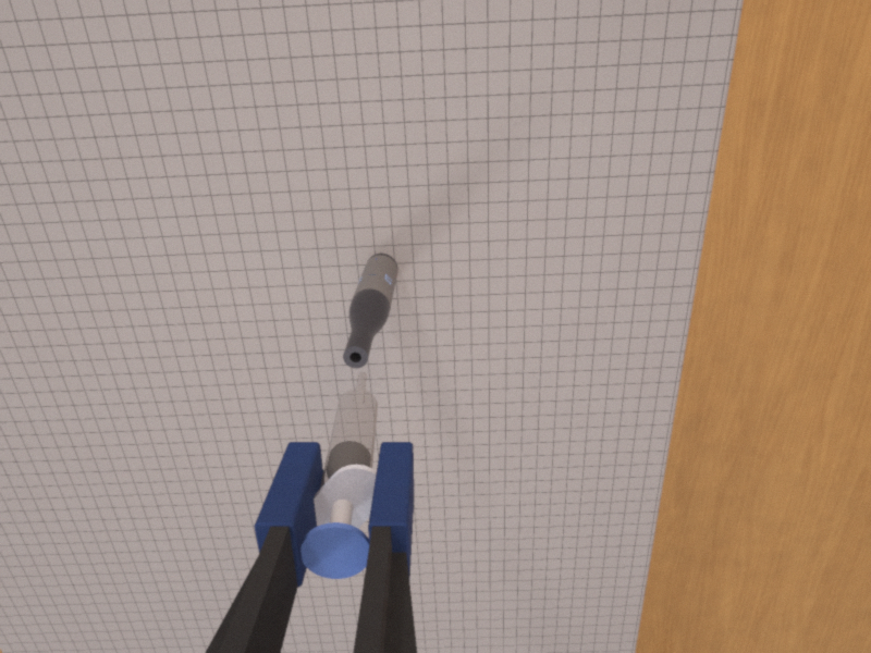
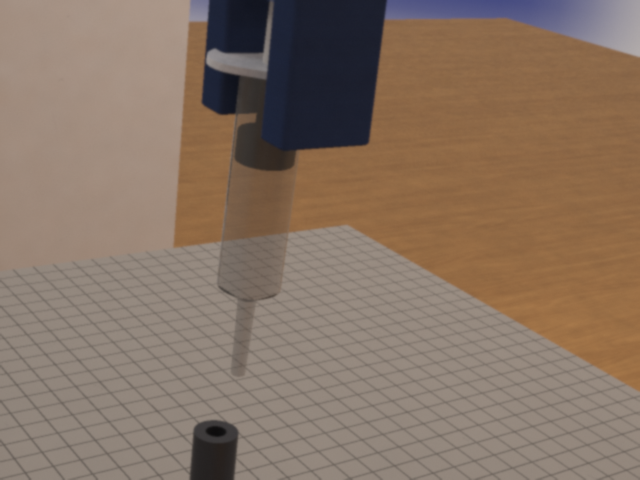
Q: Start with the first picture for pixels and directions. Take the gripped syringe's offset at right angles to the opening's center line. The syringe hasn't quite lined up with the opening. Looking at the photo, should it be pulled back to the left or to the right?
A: It should be pulled back to the left.
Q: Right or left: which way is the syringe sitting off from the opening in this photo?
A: right
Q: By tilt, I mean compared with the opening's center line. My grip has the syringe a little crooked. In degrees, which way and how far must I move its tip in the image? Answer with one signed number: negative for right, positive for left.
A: -3°
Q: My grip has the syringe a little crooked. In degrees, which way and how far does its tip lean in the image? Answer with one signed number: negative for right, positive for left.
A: 3°
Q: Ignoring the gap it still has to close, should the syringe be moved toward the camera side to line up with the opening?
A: No
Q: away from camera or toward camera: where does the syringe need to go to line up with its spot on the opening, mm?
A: away from camera, 3 mm
